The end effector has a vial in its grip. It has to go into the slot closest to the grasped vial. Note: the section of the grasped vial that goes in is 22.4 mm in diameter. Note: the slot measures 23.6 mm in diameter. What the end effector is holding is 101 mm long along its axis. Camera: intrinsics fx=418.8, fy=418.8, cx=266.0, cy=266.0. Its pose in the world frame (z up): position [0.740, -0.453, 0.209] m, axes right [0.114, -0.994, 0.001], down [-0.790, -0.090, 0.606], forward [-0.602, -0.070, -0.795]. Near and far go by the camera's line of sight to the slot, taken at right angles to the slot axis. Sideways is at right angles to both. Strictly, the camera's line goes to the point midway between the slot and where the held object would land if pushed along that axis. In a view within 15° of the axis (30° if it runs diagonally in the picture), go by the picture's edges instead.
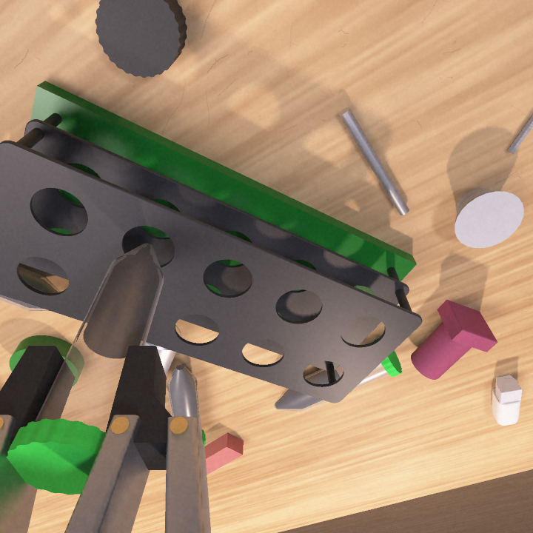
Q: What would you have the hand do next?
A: It's lined up and straight, so slide it straight in.
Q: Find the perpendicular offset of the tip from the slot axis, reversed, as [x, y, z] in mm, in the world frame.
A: [0.0, -0.5, 0.0]
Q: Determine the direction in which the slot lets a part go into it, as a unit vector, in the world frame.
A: [0.00, 0.00, -1.00]
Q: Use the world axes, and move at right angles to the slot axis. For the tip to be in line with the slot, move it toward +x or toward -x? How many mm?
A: 0.0 mm
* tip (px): (147, 248)
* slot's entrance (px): (148, 248)
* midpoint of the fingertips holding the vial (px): (100, 362)
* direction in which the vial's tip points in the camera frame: [0.00, -0.61, 0.79]
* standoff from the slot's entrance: 0.2 mm
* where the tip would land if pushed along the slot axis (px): (147, 248)
